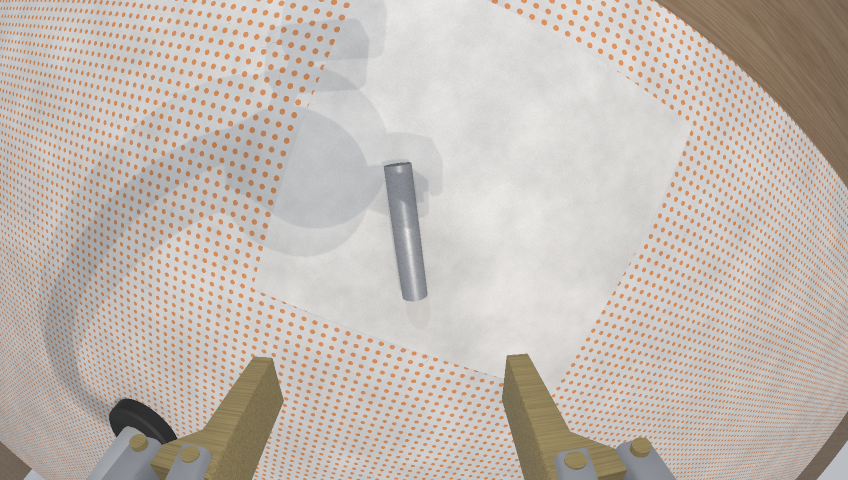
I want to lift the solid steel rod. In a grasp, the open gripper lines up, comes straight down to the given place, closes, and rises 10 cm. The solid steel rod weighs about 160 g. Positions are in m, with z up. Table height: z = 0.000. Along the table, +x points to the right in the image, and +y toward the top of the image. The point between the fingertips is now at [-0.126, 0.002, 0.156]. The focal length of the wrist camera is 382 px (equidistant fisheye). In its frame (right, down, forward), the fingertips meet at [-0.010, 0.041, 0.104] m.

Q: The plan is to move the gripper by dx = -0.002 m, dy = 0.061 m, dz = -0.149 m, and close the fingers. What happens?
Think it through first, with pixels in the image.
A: Open fingertips: [344, 140] and [453, 136]
Their height above the table: 0.007 m
Way in: clear.
Between the pads: nothing. They close 0.007 m to the side of it.
Answer: The fingers miss it, and close on air.
